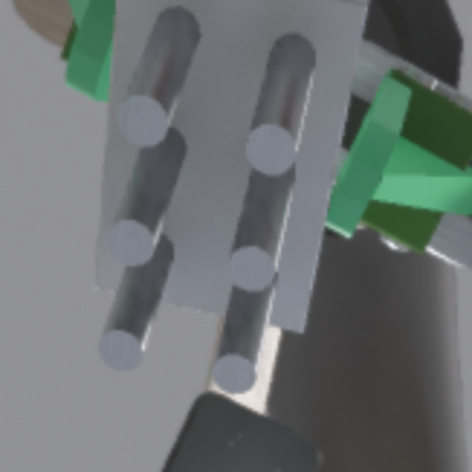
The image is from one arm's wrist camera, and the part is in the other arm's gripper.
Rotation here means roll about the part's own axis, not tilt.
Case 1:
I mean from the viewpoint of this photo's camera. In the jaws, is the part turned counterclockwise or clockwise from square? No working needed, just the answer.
Counterclockwise
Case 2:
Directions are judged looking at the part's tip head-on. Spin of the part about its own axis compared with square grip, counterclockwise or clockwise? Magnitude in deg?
Counterclockwise, 14°
